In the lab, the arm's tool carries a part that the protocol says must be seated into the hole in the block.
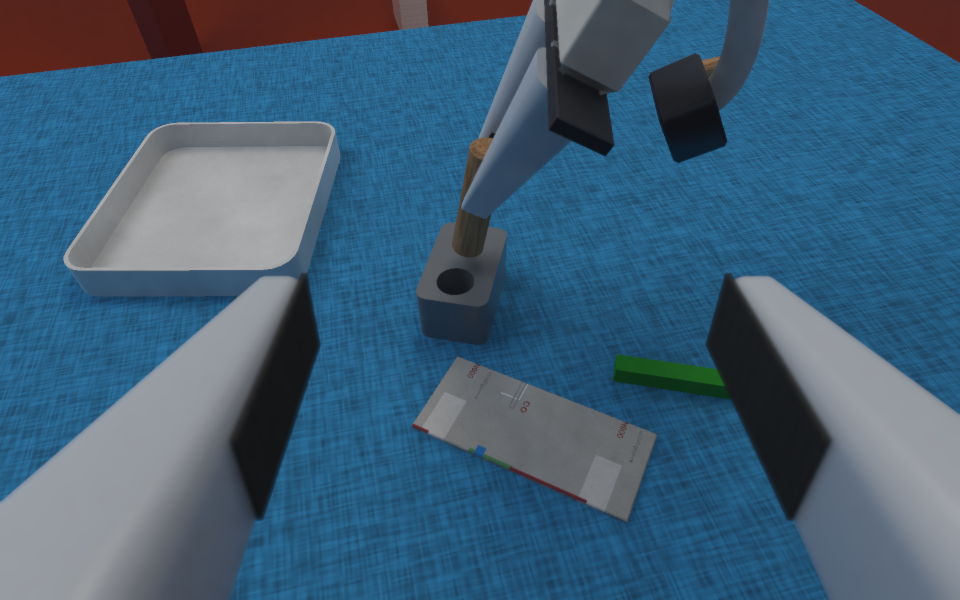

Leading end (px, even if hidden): (467, 248)
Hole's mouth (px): (455, 281)
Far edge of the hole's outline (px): (454, 268)
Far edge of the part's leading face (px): (466, 239)
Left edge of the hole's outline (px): (436, 282)
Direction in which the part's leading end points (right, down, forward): [-0.16, 0.63, 0.76]
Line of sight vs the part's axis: 45°
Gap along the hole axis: 9.9 mm
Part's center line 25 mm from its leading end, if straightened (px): (465, 212)
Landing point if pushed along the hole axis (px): (467, 261)
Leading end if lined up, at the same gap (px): (454, 268)
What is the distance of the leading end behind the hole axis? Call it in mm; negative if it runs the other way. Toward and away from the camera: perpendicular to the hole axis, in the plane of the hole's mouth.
15.2
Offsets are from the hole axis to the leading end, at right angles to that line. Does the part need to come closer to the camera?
Yes.
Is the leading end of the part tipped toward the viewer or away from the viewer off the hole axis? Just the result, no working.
Away
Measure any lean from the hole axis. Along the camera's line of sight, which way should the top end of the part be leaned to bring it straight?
Away from the camera
